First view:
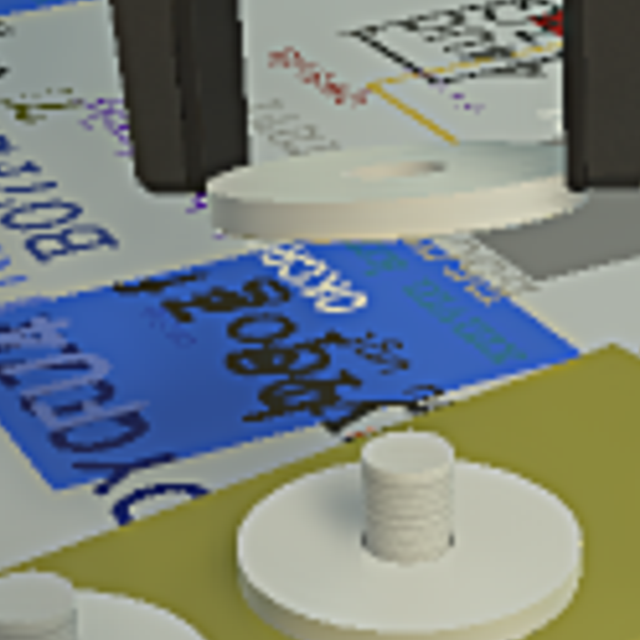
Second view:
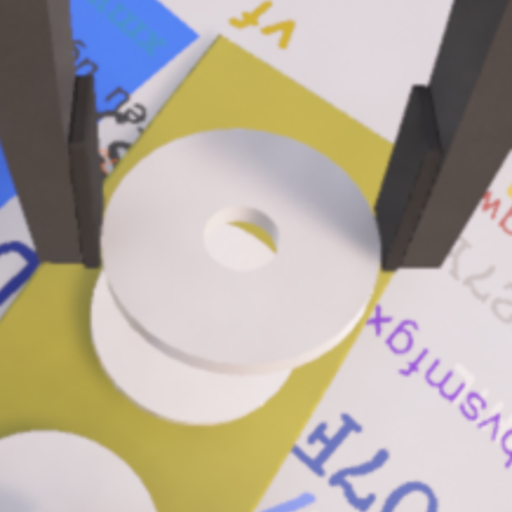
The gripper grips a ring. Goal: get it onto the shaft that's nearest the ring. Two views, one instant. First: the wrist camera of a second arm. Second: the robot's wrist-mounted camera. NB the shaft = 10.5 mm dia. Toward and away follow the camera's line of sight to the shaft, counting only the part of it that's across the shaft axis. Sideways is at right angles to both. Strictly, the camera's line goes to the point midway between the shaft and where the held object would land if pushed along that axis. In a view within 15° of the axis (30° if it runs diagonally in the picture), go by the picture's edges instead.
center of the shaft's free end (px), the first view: (407, 451)
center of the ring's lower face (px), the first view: (397, 208)
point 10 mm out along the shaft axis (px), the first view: (407, 372)
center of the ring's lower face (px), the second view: (240, 252)
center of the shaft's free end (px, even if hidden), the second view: (209, 299)
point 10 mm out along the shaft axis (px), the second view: (219, 282)
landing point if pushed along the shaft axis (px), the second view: (206, 309)
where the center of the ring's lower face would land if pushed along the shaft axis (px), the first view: (398, 458)
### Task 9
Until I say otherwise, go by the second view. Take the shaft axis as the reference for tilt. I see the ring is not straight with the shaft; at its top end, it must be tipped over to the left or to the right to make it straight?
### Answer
It must be tipped to the right.
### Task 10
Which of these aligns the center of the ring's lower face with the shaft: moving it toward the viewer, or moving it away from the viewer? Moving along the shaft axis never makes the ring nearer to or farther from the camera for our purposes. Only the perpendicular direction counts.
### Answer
away
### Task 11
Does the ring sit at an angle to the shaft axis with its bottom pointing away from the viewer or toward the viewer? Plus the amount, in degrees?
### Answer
toward, 7 degrees
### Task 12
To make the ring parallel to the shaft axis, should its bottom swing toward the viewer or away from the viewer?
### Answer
away
